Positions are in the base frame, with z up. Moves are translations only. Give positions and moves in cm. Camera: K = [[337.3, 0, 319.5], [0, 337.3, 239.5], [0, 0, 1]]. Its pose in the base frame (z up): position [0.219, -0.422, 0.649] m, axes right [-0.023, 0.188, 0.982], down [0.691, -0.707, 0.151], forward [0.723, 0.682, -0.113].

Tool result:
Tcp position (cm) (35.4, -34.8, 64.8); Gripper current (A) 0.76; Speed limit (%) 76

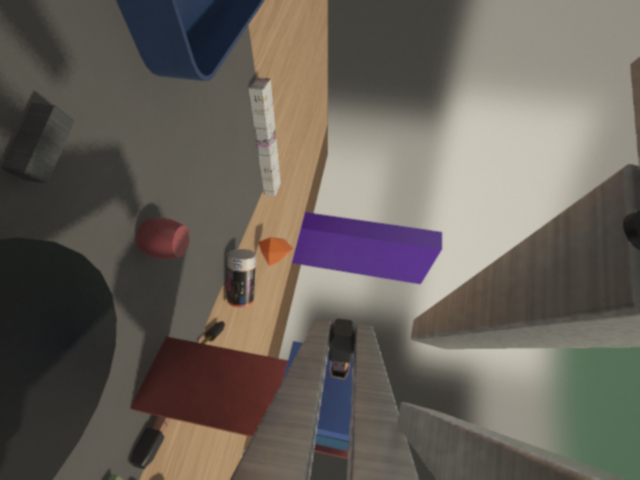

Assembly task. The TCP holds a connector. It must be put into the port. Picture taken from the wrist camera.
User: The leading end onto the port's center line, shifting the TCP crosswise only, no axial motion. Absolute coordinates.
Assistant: (35.4, -34.7, 64.8)
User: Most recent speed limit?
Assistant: 76%
